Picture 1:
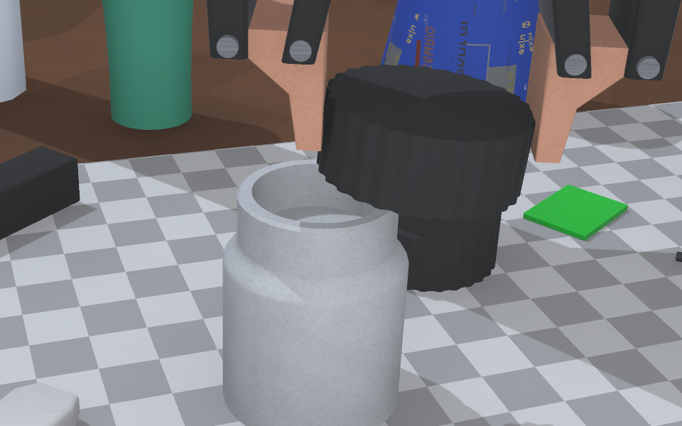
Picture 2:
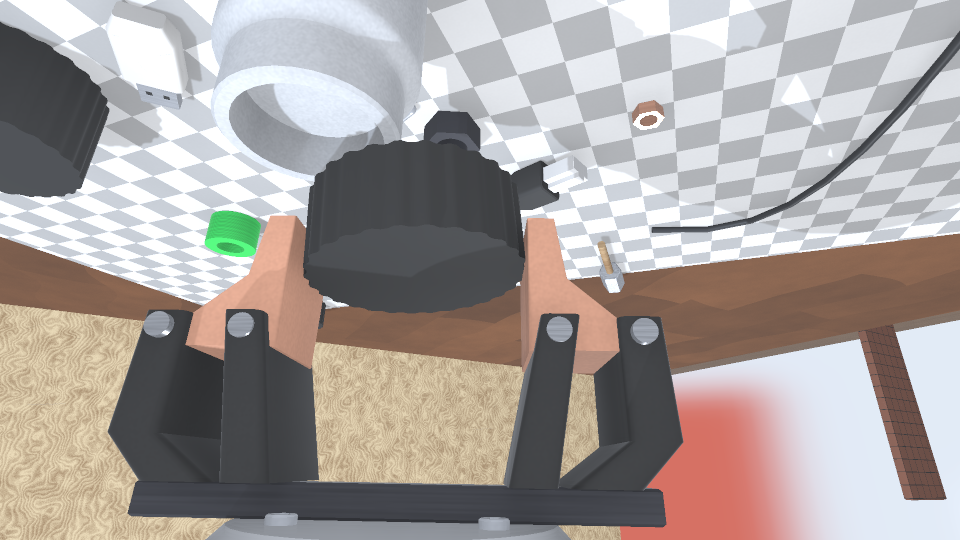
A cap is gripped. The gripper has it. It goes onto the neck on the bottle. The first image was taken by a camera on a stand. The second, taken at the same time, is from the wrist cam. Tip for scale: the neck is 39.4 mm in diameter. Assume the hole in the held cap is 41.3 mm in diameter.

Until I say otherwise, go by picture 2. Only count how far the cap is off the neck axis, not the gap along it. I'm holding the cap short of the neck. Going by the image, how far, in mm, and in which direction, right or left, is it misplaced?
24.9 mm, right
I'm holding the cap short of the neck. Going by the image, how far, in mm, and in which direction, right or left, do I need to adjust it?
24.9 mm, left
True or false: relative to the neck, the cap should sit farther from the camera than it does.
False
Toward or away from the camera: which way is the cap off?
Away from the camera
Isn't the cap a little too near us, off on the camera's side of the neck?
No
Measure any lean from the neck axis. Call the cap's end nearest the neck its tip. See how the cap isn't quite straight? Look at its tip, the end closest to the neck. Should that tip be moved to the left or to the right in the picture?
Right
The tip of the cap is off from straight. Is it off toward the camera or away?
away
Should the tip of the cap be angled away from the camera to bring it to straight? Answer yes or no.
no
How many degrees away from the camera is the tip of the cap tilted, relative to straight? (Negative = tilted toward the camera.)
3°
